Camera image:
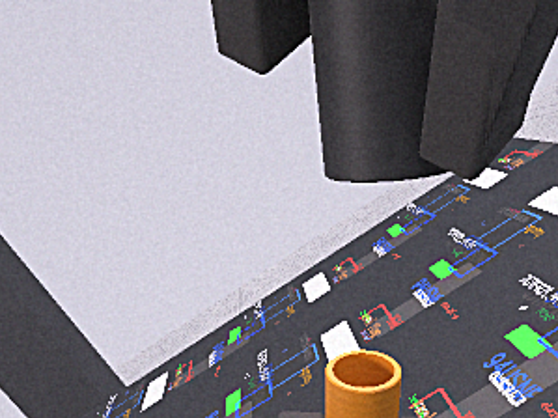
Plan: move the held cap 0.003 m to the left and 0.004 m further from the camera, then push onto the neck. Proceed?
Not yet. That move goes the wrong way. Swing the held cap's back end 6.4 degrees to the right and 11.4 degrees nearer to the camera, pivoting on its leading end. Shift the held cap 0.003 m to the left and 0.004 m nearer to the camera. Then push it straight on.
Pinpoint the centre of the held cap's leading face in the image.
(390, 171)
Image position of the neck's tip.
(363, 369)
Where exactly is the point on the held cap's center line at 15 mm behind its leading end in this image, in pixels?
(383, 43)
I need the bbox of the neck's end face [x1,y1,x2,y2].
[325, 349, 401, 391]
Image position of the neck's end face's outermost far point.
(364, 349)
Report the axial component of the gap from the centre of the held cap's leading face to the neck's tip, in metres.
0.029 m
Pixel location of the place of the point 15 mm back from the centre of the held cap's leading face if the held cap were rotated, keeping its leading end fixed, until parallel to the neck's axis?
(397, 45)
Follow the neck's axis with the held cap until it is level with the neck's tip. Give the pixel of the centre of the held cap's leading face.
(380, 355)
